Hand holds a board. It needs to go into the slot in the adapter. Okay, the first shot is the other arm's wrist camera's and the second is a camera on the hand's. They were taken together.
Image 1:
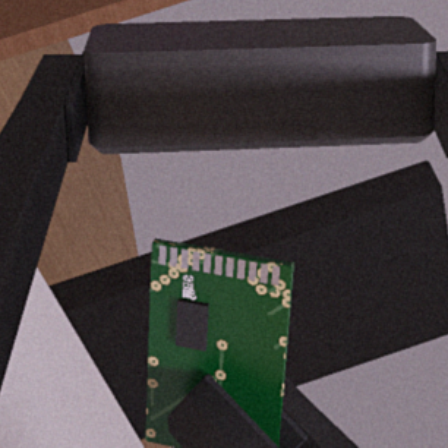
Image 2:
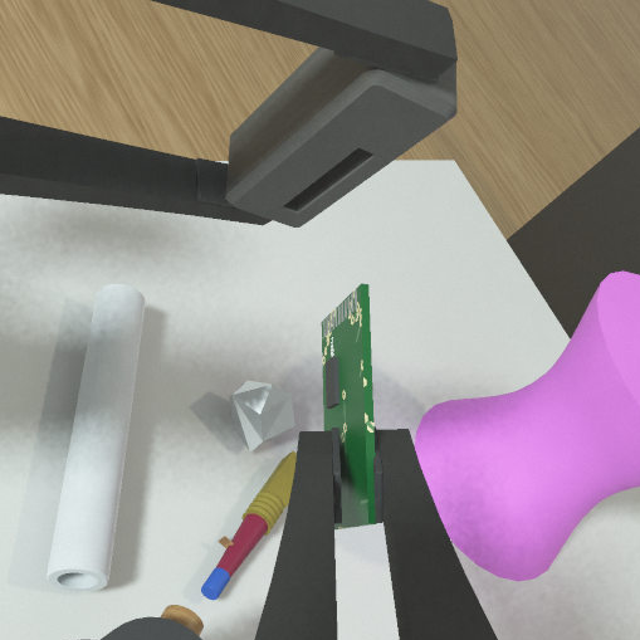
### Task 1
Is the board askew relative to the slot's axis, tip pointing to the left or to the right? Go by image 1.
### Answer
Right
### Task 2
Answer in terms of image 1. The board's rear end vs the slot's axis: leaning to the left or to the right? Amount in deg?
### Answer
Left, 4 degrees
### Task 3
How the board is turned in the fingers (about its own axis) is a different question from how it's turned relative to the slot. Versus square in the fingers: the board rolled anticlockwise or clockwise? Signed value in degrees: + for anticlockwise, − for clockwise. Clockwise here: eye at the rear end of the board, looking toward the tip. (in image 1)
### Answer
-17
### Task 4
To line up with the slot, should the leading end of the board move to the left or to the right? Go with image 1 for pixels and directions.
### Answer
Right
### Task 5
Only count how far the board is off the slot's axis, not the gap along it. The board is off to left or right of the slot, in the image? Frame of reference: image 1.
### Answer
Left
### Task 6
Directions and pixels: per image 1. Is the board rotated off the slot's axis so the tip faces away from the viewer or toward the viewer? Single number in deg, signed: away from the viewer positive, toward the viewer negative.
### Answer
-6
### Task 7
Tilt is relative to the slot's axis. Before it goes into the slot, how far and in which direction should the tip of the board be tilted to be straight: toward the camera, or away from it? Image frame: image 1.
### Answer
6° away from the camera
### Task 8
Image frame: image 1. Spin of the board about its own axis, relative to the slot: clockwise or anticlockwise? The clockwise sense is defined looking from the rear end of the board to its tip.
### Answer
Anticlockwise
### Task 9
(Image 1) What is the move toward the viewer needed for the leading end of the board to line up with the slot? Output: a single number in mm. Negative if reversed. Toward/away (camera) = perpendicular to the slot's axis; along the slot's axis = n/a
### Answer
+5
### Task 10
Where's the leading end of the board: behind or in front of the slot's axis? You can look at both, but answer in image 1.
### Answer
Behind
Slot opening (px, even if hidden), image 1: x=224, y=127
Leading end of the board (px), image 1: x=222, y=251
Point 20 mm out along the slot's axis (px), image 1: x=226, y=243
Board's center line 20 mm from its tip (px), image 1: x=216, y=351
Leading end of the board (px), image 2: x=343, y=303
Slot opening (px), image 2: x=326, y=183
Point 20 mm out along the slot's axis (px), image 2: x=322, y=276
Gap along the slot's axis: 24 mm
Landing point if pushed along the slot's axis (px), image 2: x=346, y=192
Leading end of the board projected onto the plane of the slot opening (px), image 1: x=219, y=117
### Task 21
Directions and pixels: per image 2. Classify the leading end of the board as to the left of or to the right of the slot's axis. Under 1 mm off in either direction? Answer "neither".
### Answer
Right
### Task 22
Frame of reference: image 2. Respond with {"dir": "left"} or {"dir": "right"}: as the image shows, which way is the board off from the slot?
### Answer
{"dir": "right"}
